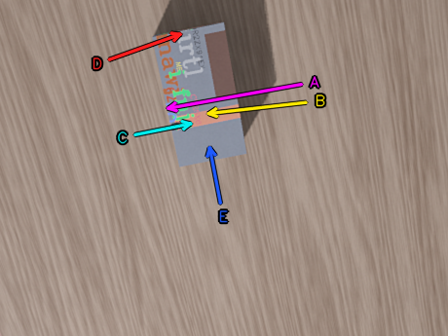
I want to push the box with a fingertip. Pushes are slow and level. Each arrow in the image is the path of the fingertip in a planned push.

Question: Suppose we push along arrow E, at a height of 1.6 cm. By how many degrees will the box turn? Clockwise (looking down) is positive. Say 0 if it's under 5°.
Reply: 0
